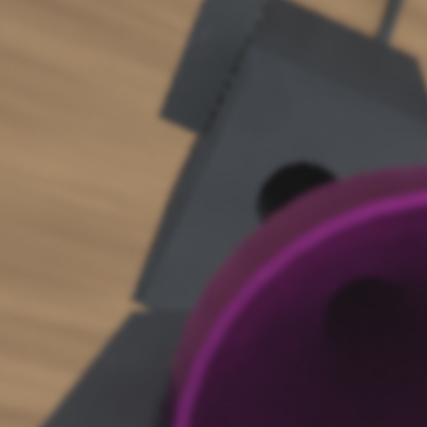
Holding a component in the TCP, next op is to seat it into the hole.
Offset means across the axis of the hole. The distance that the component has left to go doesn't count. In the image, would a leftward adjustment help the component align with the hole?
Yes

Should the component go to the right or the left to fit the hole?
It should go to the left.

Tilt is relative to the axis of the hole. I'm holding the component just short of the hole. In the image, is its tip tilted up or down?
Down

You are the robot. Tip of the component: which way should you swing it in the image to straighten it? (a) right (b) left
a

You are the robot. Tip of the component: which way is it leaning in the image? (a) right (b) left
b
